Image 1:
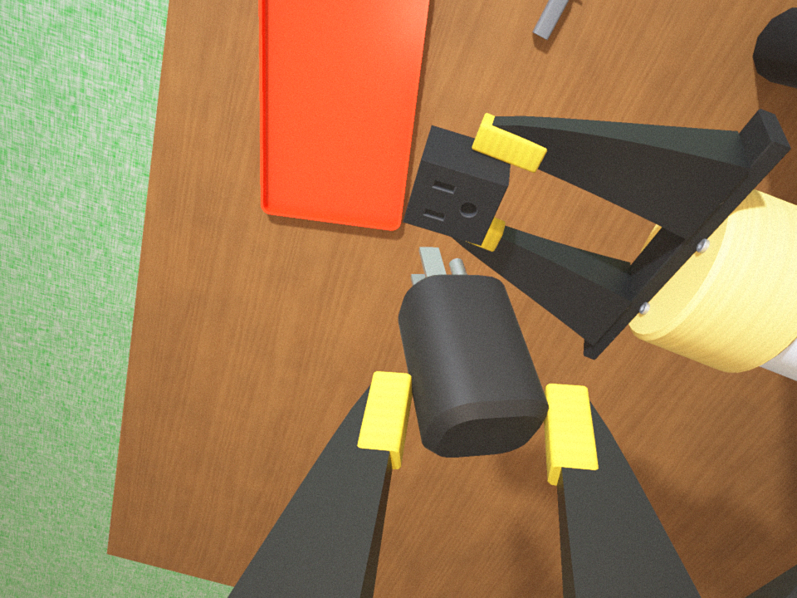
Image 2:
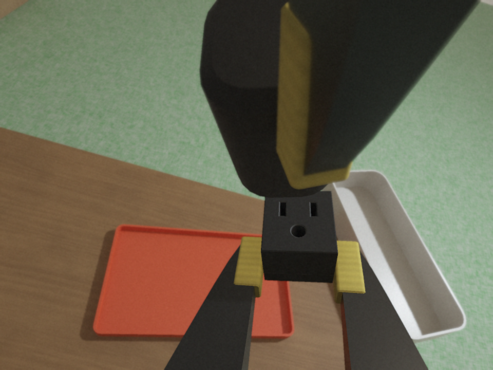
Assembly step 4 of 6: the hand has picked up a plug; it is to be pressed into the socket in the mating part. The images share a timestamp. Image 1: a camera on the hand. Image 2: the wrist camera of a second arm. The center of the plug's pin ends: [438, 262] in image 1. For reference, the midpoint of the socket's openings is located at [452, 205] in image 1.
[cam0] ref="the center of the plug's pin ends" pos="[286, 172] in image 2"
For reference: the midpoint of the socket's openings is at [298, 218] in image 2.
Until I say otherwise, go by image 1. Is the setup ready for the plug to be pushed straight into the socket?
No. Swing the plug's rear end 21° left and 3° closer to the camera, pivoting on its tip. Shift the plug 0.6 mm right and 4.4 mm closer to the camera. Then push it straight in.
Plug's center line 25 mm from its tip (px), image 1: [455, 322]
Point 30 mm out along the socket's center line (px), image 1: [441, 260]
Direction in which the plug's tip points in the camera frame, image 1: [-0.16, -0.77, 0.62]
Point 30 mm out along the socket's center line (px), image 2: [299, 164]
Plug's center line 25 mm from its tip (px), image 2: [283, 135]
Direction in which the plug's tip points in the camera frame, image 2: [0.14, 0.38, 0.91]
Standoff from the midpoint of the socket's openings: 26.0 mm
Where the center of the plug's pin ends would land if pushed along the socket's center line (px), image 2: [287, 218]
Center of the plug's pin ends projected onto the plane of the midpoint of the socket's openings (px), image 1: [448, 214]

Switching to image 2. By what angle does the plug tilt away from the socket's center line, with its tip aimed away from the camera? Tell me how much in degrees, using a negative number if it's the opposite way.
+21
